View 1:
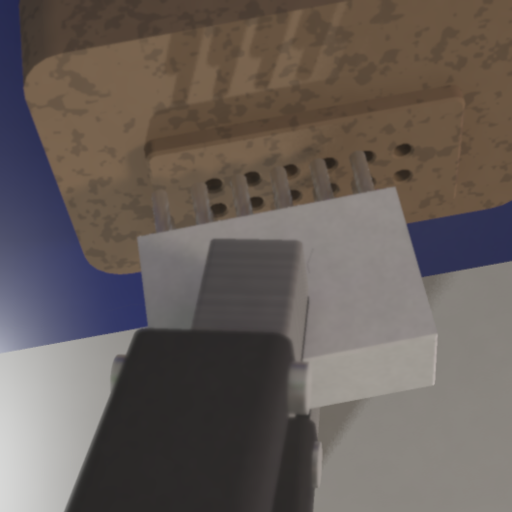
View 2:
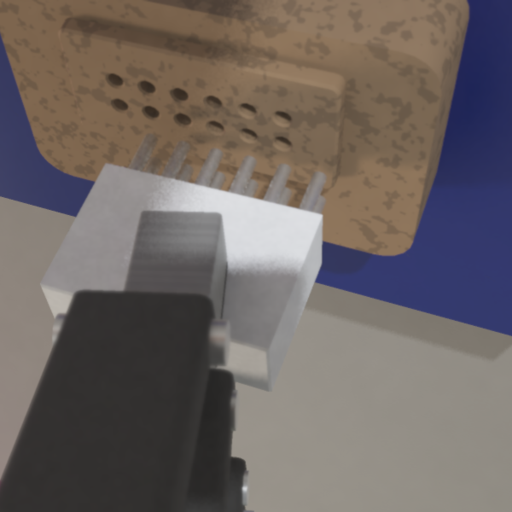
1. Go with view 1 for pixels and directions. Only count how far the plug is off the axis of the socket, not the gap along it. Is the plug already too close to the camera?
Yes

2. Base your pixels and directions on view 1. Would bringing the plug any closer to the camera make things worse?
Yes

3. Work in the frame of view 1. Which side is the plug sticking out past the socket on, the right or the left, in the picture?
left
